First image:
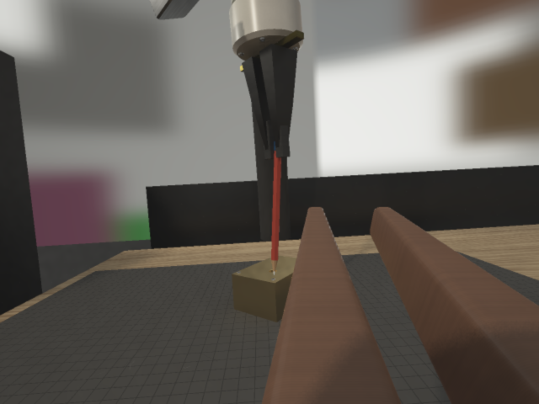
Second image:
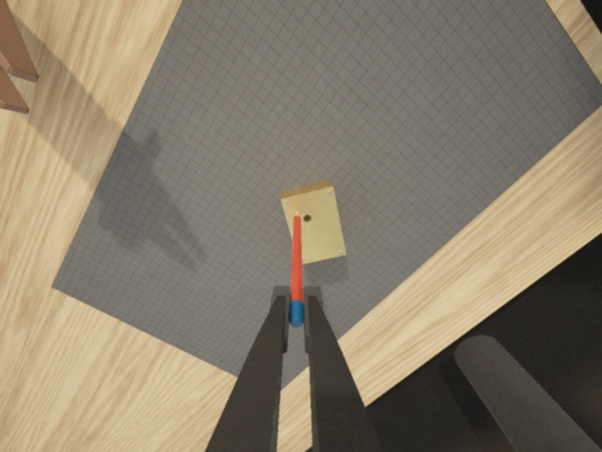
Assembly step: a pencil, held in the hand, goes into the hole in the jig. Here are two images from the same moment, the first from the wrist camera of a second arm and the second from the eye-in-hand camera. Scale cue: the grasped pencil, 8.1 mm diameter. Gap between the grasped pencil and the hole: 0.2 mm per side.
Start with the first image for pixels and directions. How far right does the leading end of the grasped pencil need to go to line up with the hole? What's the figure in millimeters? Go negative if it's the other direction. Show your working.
Leading end at (274, 274), hole at (272, 271)
Gap along the axis ≈ 0.2 mm
Pushed straight in, it lands at (274, 275)
Its miss has a component of 1.2 px right
Scale that way ≈ 0.96 px/mm
Offset = 1.2 / 0.96 = 1.2 mm
So: -1.2

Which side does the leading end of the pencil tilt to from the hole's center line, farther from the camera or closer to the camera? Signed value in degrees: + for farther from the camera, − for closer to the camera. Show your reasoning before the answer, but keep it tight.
If it were straight, the pencil would be seen about 71° from end-on
It's seen about 75° from end-on
Its back end leans 75 - 71 = 4° farther from the camera, so its leading end points closer to the camera
So: -4

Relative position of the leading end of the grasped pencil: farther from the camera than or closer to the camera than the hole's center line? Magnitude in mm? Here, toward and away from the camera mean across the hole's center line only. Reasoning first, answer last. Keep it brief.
The first image: leading end at (274, 274), hole at (272, 271)
The second image: leading end at (297, 212), hole at (307, 218)
Let g be the gap along the axis, d the offset away from the first image's camera, and s the offset to the right in the first image
s ≈ 1.2 mm
In the first image it looks -3.9 mm out along the axis: 0.95 g + 0.31 d = -3.9
In the second image it looks -10.1 mm across the axis (right is positive): 0.7 d - 0.72 s = -10.1
Solving: g = 0.2 mm, d = -13.2 mm
So: 13.2 mm closer

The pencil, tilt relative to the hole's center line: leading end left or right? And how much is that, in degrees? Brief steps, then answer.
Leading end at (274, 274)
50 mm back along its center line: (275, 226)
If it were straight, that would be at (271, 226)
The difference has a component of 4.2 px right
At about 0.99 px/mm, that's 4.2 / 0.99 = 4.2 mm
Its back end leans asin(4.2 / 50) = 5° that way, so its leading end points left
So: 5 degrees left
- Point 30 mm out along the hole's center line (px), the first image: (271, 243)
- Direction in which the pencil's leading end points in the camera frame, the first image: [-0.03, 1.00, 0.00]
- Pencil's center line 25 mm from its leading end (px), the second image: (297, 222)
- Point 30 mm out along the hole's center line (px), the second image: (308, 229)
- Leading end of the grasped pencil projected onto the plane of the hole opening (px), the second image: (297, 211)
